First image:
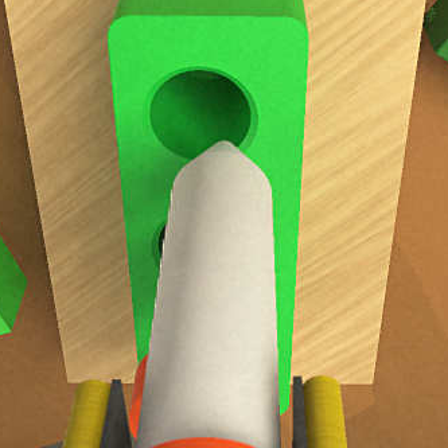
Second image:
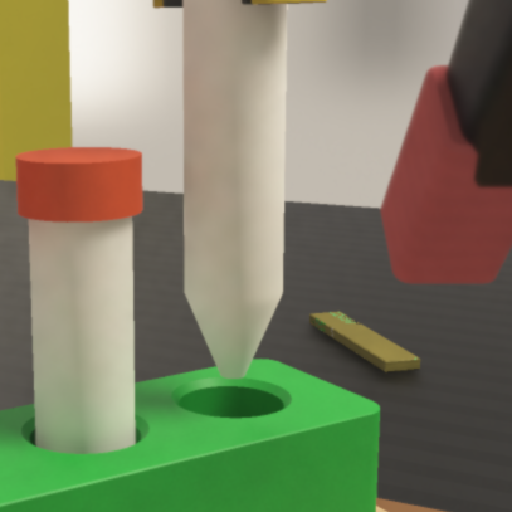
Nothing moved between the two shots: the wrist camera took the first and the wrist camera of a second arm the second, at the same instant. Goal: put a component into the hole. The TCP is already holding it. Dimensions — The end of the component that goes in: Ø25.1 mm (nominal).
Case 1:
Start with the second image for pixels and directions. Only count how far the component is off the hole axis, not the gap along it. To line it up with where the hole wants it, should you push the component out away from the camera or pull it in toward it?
Push out
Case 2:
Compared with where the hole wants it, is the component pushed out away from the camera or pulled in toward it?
Pulled in
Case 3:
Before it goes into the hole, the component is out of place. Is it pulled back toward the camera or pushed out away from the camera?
Pulled back
